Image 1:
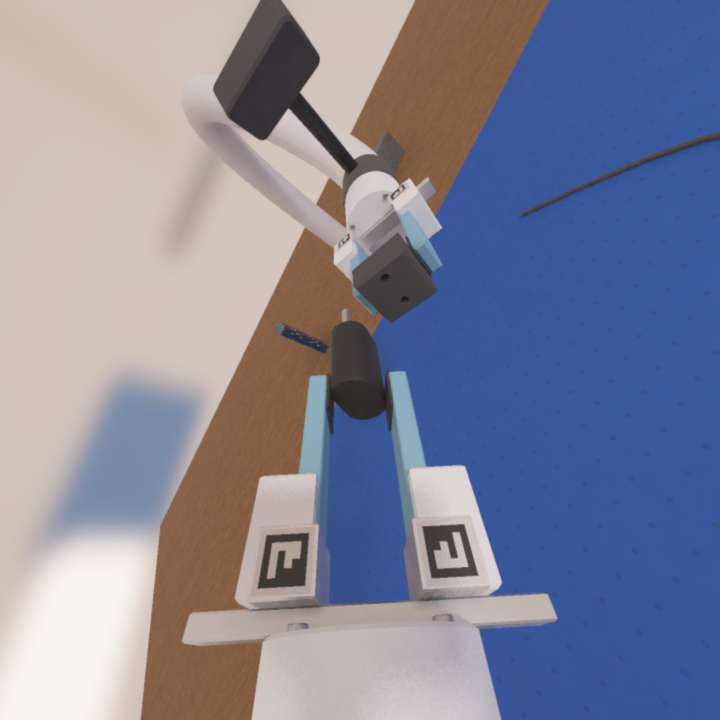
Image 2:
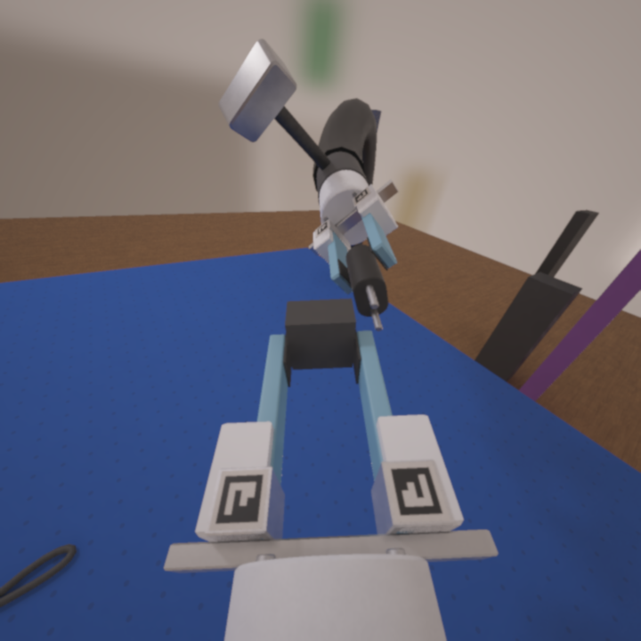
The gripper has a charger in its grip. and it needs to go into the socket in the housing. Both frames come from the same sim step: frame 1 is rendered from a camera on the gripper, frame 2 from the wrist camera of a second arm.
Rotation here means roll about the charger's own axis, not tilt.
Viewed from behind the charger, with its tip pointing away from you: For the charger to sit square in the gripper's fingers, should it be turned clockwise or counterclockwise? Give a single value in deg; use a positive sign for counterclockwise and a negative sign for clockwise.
-25

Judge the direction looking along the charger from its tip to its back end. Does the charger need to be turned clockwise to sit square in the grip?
no

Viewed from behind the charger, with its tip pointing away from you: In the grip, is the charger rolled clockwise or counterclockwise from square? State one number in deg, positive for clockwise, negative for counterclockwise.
-25

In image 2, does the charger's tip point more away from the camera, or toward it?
toward
